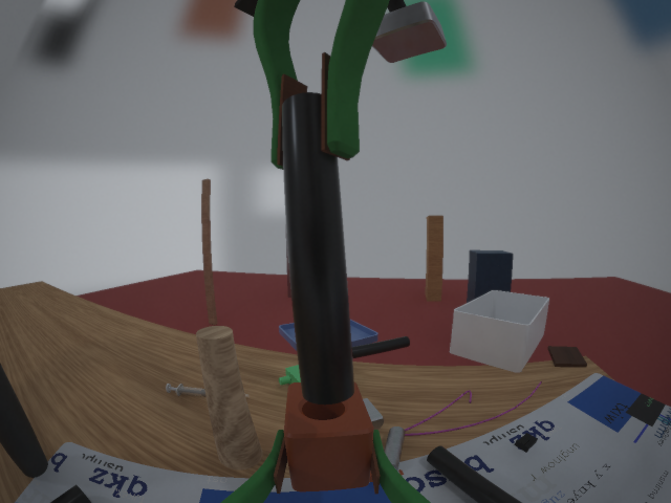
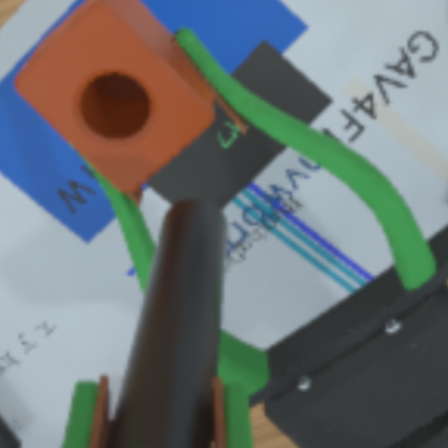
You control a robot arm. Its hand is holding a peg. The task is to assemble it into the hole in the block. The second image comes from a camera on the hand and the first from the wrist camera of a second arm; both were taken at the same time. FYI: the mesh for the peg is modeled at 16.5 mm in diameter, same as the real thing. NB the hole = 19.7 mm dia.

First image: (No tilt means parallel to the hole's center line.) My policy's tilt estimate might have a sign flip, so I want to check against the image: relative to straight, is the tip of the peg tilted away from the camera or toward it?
The tip is tilted toward the camera.
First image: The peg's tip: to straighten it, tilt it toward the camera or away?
Away, by 3°.
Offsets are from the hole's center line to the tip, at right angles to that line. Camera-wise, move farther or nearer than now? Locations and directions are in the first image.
Farther
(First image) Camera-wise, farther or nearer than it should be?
Nearer
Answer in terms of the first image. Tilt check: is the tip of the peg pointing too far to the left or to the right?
right
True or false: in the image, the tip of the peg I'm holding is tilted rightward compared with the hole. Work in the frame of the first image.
True
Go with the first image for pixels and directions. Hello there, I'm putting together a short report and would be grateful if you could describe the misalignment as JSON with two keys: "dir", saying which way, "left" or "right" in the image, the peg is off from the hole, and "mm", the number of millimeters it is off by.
{"dir": "right", "mm": 2}
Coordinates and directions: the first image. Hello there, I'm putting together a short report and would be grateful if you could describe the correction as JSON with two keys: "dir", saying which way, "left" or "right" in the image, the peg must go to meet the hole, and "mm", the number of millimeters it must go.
{"dir": "left", "mm": 2}
